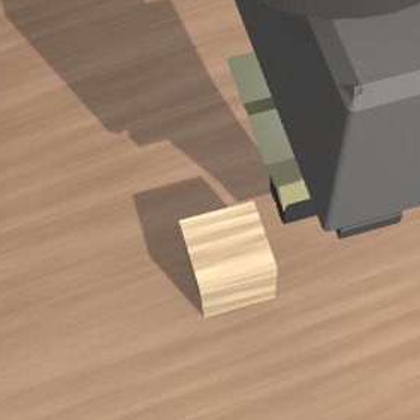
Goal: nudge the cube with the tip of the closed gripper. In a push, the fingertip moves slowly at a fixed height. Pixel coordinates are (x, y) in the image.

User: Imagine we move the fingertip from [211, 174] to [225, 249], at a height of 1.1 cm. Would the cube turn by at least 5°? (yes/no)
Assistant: no
